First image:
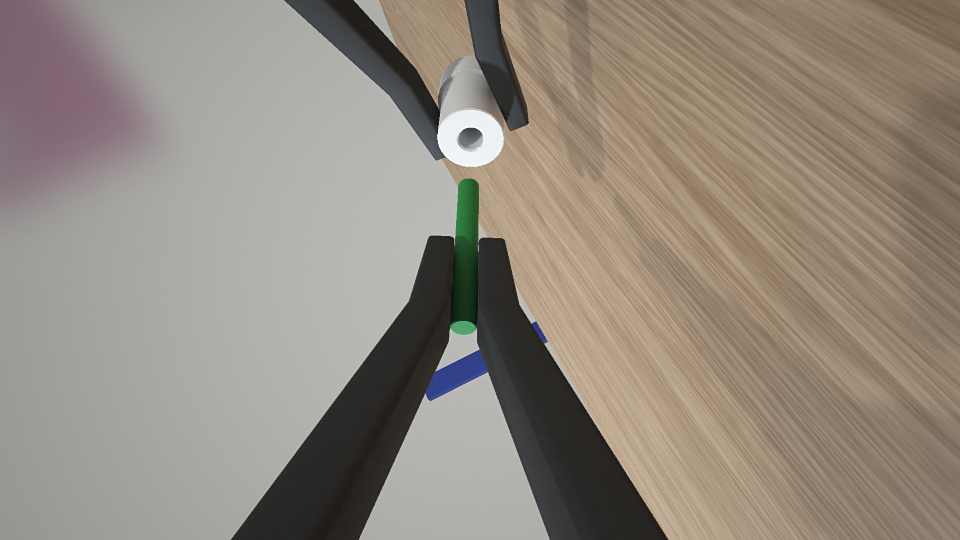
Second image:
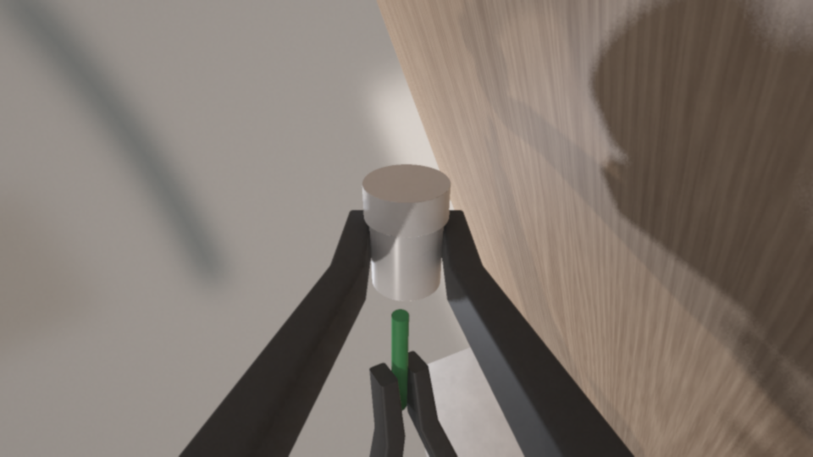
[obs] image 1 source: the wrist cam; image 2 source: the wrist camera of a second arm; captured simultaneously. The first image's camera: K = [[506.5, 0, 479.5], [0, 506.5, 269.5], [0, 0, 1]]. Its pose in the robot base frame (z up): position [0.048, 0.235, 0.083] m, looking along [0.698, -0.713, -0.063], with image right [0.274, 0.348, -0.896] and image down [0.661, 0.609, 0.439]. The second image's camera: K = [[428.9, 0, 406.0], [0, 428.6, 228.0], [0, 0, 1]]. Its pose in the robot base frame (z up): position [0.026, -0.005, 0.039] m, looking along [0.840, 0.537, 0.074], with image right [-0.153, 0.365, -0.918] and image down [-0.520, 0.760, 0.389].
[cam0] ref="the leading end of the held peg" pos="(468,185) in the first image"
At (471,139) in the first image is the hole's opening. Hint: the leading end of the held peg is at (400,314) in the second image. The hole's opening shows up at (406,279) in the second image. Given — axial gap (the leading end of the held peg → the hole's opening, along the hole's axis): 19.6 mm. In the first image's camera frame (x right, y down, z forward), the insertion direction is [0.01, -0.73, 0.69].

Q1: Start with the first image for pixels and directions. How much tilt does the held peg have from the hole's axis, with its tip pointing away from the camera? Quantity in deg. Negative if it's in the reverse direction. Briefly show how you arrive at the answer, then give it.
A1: Tip at (468,185)
50 mm back along its center line: (464,312)
If it were straight, that would be at (464,308)
The difference has a component of 4.5 px farther from the camera
At about 2.49 px/mm, that's 4.5 / 2.49 = 1.8 mm
Its back end leans asin(1.8 / 50) = 2° that way, so its tip points closer to the camera
=> -2

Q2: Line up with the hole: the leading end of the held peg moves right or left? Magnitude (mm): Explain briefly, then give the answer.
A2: Tip at (468,185), hole at (471,139)
Gap along the axis ≈ 19.6 mm
Pushed straight in, it lands at (470,151)
Its miss has a component of 0.6 px left
Scale that way ≈ 2.93 px/mm
Offset = 0.6 / 2.93 = 0.2 mm
=> right, 0.2 mm

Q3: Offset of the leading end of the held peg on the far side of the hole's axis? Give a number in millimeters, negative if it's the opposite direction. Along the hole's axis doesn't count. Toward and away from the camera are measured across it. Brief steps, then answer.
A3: The first image: tip at (468,185), hole at (471,139)
The second image: tip at (400,314), hole at (406,279)
Let g be the gap along the axis, d the offset away from the first image's camera, and s the offset to the right in the first image
s ≈ -0.2 mm
In the first image it looks 14.3 mm out along the axis: 0.53 g + 0.85 d = 14.3
In the second image it looks 12.9 mm out along the axis: 0.78 g - 0.55 d - 0.29 s = 12.9
Solving: g = 19.7 mm, d = 4.6 mm
=> +4.6
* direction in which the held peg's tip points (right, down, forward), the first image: [0.01, -0.75, 0.66]
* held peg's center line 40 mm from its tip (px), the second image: (399,383)
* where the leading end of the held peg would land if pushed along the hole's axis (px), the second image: (399,272)
